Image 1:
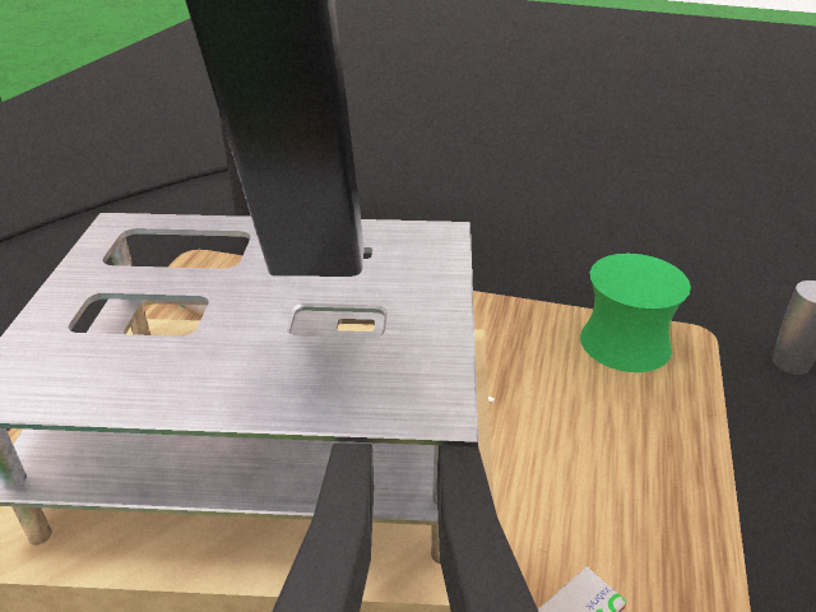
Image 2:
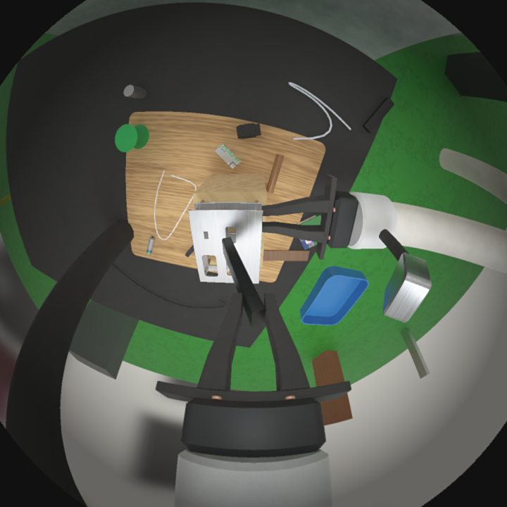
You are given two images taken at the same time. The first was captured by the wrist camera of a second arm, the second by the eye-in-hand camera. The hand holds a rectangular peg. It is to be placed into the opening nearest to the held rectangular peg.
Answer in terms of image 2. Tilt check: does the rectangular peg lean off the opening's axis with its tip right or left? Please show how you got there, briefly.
Tip at [227, 245]
50 mm back along its center line: [240, 276]
If it were straight, that would be at [220, 277]
The difference has a component of 19.1 px right
At about 1.18 px/mm, that's 19.1 / 1.18 = 16.2 mm
Its rear end leans asin(16.2 / 50) = 19° that way, so its tip points left
=> Left
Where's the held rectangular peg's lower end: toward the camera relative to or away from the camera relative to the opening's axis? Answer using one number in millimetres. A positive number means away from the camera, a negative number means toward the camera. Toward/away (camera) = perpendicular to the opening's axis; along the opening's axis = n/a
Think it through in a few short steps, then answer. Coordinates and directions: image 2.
Image 2: tip at [227, 245], opening at [230, 235]
Image 1: tip at [316, 257], opening at [337, 319]
Let g be the gap along the axis, d the offset away from image 2's camera, and s the offset to the right in image 2
s ≈ -1.5 mm
In image 2 it looks 11.4 mm out along the axis: 0.5 g + 0.86 d + 0.01 s = 11.4
In image 1 it looks 13.7 mm out along the axis: 0.79 g + 0.24 d - 0.56 s = 13.7
Solving: g = 14.9 mm, d = 4.6 mm
=> 4.6
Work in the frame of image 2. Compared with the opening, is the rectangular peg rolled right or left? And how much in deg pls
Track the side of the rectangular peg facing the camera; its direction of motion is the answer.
1 deg left
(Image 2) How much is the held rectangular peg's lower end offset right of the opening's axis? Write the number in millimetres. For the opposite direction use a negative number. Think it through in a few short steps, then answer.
Tip at [227, 245], opening at [230, 235]
Gap along the axis ≈ 14.9 mm
Pushed straight in, it lands at [228, 238]
Its miss has a component of 1.4 px left
Scale that way ≈ 0.9 px/mm
Offset = 1.4 / 0.9 = 1.6 mm
=> -1.6
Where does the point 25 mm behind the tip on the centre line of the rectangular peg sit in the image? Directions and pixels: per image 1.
[298, 173]
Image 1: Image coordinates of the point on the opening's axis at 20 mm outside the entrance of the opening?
[332, 243]
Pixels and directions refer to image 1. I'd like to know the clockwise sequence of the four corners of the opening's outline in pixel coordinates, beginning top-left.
[296, 304], [385, 307], [381, 336], [287, 333]
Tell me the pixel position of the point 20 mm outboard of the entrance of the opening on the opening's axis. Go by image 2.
[228, 245]
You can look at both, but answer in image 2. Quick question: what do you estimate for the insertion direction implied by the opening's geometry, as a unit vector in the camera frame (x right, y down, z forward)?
[0.00, -0.57, 0.82]
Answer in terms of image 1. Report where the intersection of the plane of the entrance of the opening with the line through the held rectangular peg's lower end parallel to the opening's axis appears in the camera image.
[321, 312]
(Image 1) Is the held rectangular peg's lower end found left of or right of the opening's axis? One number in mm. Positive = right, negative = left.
-3.5
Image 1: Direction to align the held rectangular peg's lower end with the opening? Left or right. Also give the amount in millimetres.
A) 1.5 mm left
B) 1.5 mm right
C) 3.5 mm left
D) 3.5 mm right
D
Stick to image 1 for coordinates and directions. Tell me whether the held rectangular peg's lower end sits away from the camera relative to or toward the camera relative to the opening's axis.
Away
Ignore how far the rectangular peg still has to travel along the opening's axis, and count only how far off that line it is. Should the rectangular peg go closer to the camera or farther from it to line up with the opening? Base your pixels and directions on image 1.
Closer
